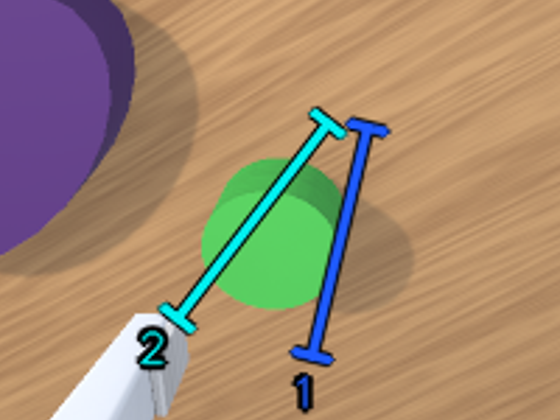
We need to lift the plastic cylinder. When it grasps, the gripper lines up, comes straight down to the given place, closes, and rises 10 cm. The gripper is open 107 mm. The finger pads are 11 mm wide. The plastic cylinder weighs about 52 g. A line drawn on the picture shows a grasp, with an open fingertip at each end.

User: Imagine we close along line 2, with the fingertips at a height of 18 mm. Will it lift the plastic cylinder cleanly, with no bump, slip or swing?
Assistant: Yes.
